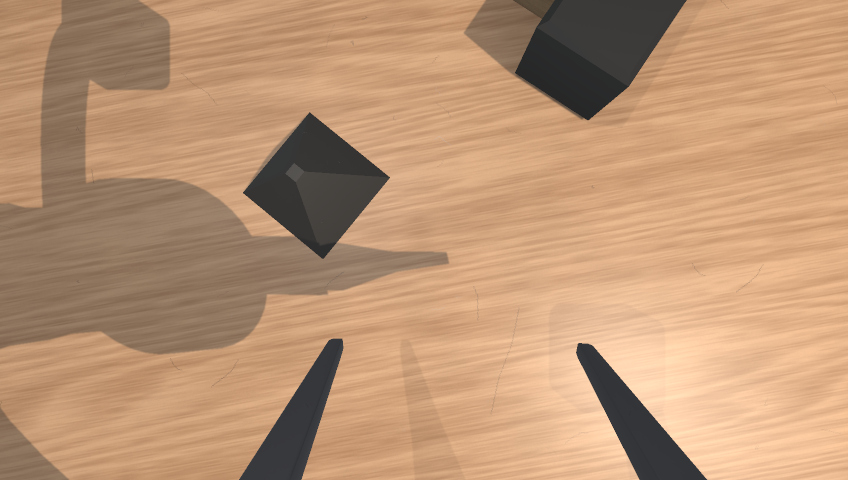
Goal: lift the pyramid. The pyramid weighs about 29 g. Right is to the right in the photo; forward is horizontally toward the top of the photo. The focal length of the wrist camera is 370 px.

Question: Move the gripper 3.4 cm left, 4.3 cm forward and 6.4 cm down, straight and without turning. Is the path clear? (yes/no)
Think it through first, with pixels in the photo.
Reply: Path of the gripper's tip: [459, 345] to [381, 226]
Height above the table: 6.6 cm to 0.2 cm
After 7.5 cm, a finger hits the pyramid at [308, 230].
Answer: no

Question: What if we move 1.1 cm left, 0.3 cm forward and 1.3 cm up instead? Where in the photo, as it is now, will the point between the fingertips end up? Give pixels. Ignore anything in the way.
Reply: [424, 347]

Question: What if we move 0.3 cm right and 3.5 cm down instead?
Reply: [459, 324]

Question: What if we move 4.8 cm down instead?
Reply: [451, 320]

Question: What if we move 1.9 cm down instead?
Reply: [455, 333]
